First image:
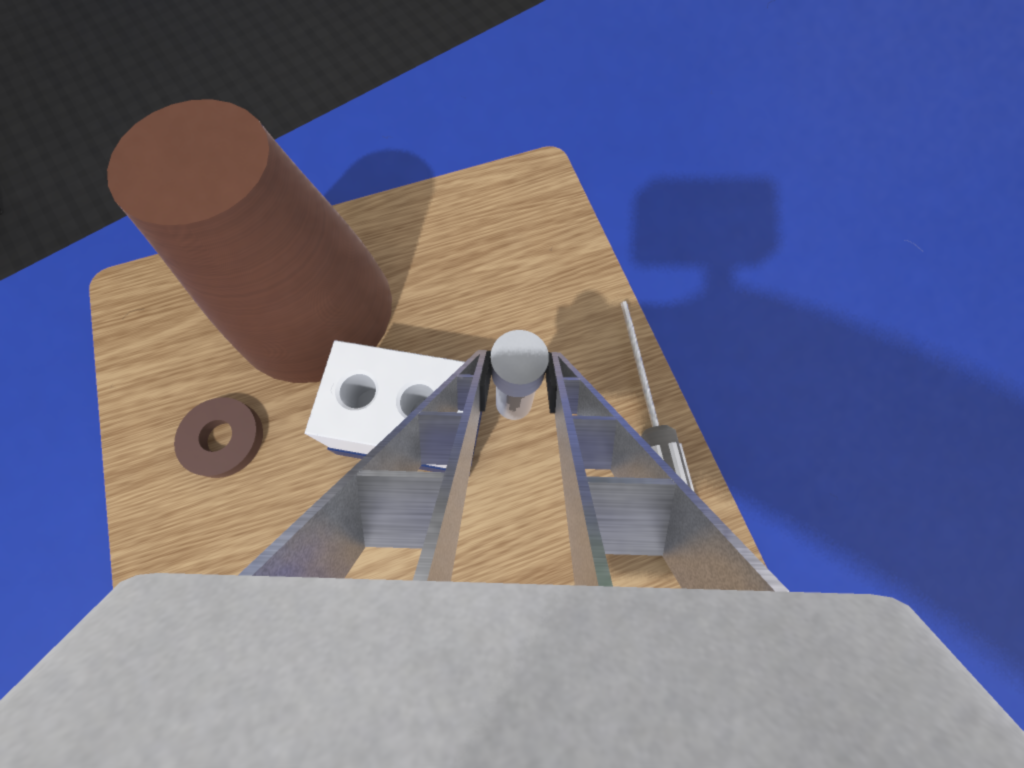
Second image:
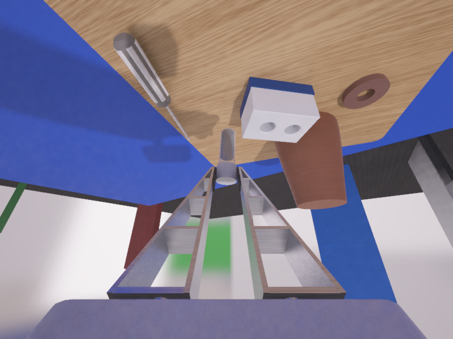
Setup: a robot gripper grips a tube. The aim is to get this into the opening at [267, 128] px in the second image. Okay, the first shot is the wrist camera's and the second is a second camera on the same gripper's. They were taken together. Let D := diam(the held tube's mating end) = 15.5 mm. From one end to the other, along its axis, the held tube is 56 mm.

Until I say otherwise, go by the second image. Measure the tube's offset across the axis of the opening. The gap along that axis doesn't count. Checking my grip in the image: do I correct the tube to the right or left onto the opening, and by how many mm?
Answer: Right, 42.0 mm
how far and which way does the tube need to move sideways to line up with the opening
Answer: 42.0 mm right
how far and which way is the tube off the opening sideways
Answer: 42.0 mm left
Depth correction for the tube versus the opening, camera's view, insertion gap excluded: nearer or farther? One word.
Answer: farther
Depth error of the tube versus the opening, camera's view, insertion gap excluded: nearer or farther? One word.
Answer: nearer
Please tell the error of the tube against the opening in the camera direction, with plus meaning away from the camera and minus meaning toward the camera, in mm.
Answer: -8.8 mm
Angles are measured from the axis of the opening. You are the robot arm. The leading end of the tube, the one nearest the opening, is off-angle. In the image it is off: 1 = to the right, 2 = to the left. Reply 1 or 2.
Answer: 1
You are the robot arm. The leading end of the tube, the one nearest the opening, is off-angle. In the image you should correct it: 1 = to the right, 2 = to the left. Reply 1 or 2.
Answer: 2
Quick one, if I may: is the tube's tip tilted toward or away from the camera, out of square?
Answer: Away
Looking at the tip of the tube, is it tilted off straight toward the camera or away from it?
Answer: Away
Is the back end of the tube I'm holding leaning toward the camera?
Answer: Yes.
